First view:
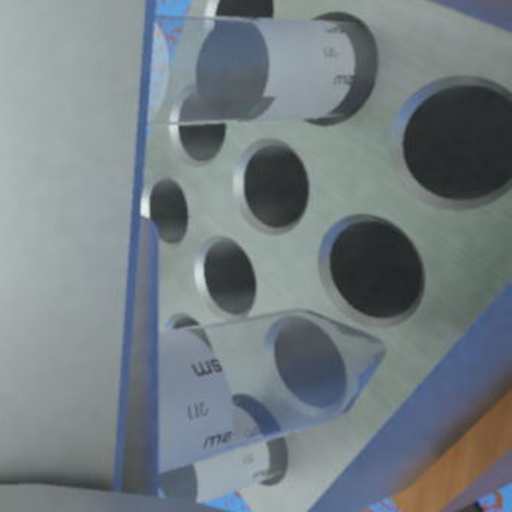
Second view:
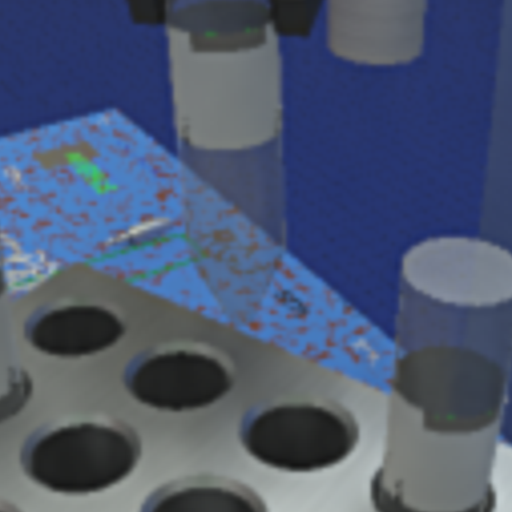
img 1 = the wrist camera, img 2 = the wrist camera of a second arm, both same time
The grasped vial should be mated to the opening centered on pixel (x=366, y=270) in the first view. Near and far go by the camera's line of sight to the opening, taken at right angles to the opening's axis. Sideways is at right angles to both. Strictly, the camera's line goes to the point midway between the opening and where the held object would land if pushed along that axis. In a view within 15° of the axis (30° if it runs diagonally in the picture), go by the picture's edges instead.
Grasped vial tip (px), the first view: (373, 348)
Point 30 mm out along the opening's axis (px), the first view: (277, 289)
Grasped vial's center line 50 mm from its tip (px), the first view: (201, 388)
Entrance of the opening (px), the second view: (179, 374)
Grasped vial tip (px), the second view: (241, 319)
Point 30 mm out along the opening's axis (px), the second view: (174, 274)
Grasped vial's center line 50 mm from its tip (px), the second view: (230, 140)
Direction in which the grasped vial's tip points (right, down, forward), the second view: [0.07, 0.81, 0.58]
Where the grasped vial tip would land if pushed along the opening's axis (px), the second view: (241, 353)
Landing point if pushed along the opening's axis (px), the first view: (404, 339)
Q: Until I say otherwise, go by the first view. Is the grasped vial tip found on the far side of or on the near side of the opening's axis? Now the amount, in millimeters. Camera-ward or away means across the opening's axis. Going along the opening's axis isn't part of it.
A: Near side, 2 mm
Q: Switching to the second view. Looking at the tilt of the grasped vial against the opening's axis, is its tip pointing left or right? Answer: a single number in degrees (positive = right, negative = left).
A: 2
